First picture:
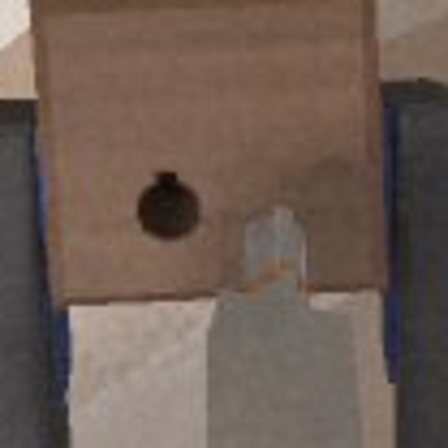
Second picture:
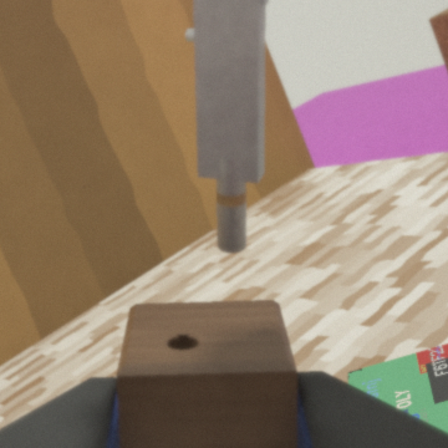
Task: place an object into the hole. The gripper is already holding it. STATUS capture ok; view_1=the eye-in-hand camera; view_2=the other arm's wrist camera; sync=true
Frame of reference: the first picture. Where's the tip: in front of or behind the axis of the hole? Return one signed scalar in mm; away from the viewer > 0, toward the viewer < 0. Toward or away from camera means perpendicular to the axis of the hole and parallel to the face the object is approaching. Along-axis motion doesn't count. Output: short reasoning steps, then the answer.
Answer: The first picture: tip at (273, 241), hole at (169, 211)
The second picture: tip at (231, 246), hole at (182, 342)
Let g be the gap along the axis, d the offset away from the first picture's camera, and s the offset to the right in the first picture
s ≈ 6.9 mm
In the first picture it looks 1.5 mm out along the axis: 0.32 g + 0.95 d - 0.05 s = 1.5
In the second picture it looks 12.3 mm out along the axis: 0.91 g - 0.42 d - 0.04 s = 12.3
Solving: g = 12.7 mm, d = -2.3 mm
So: -2.3
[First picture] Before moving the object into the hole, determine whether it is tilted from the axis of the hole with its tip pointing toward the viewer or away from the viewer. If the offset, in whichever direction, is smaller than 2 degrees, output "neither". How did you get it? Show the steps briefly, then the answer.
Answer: Tip at (273, 241)
20 mm back along its center line: (283, 410)
If it were straight, that would be at (279, 358)
The difference has a component of 54.2 px away from the viewer
At about 16.35 px/mm, that's 54.2 / 16.35 = 3.3 mm
Its back end leans asin(3.3 / 20) = 9° that way, so its tip points toward the viewer
So: toward
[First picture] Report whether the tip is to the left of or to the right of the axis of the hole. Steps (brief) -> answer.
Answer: Tip at (273, 241), hole at (169, 211)
Gap along the axis ≈ 12.8 mm
Pushed straight in, it lands at (270, 178)
Its miss has a component of 101.1 px to the right
Scale that way ≈ 14.75 px/mm
Offset = 101.1 / 14.75 = 6.9 mm
So: right
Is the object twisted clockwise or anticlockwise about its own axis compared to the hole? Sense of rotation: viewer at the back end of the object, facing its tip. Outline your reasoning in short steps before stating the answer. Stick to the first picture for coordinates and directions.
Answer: Across its tip, its midline runs from (244, 234) to (302, 247)
Matched to the hole, that would run from (242, 242) to (303, 239)
So it's rolled about 18° clockwise
So: clockwise
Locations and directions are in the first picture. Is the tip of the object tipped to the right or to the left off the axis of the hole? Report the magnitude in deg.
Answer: left, 1 degree
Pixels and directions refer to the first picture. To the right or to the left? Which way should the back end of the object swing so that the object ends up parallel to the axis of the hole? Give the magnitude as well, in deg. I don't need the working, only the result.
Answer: left, 1 degree
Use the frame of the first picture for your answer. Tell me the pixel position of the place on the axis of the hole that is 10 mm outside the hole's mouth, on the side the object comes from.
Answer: (166, 261)
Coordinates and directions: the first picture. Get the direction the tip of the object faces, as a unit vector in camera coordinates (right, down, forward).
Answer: [-0.04, -0.46, 0.89]
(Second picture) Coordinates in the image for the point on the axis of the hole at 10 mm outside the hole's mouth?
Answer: (180, 272)
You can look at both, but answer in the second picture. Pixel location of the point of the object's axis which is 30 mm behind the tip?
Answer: (229, 27)
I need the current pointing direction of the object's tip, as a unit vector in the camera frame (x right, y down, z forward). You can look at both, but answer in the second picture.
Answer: [0.02, 0.93, 0.36]
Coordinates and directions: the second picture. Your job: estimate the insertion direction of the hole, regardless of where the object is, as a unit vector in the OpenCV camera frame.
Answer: [0.03, 0.98, 0.20]
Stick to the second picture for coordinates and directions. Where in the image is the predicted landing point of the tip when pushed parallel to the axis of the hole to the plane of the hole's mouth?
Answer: (233, 334)
